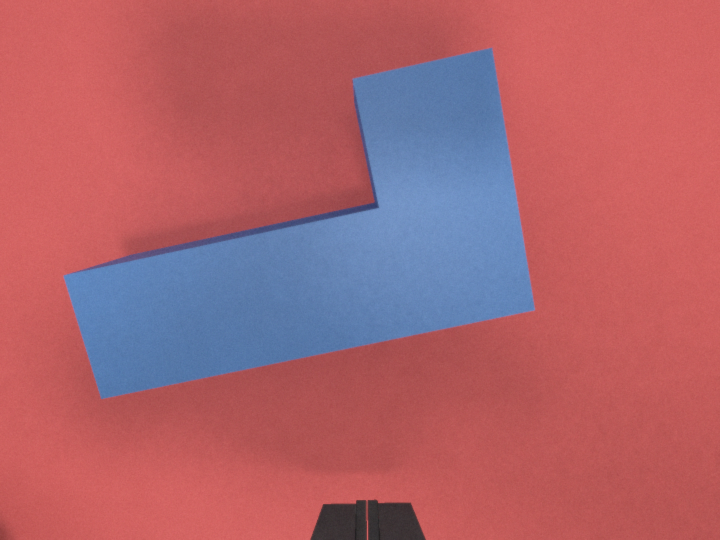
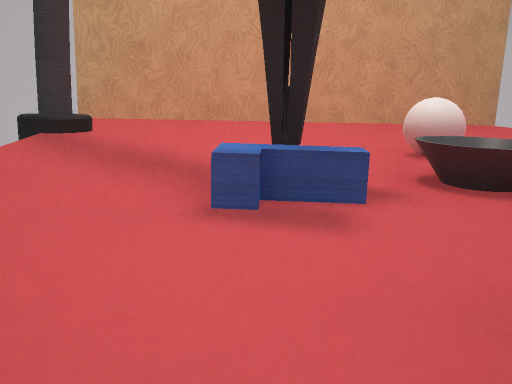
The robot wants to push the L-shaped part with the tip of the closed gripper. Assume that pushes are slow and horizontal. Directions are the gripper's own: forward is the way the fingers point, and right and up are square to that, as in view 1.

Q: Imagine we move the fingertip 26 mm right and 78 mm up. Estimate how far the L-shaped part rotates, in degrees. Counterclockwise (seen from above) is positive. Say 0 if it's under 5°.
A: 39
